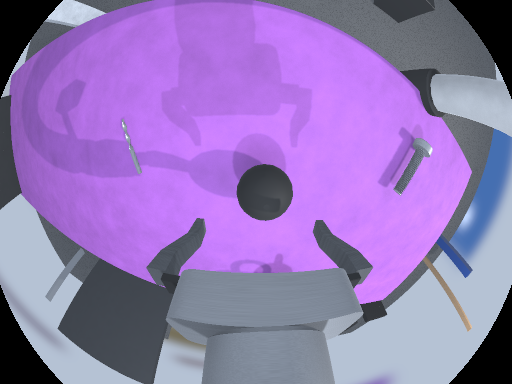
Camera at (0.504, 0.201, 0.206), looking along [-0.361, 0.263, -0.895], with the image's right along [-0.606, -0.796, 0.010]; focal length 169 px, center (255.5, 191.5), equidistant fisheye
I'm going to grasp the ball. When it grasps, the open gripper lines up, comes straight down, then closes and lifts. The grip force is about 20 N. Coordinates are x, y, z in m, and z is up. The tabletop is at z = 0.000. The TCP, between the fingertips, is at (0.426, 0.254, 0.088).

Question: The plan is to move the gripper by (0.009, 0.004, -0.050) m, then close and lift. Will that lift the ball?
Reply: Yes

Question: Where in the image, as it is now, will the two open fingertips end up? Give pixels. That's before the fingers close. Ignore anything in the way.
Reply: (208, 194) and (295, 196)

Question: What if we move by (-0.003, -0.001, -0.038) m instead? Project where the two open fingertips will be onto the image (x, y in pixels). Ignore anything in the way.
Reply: (215, 205) and (306, 206)
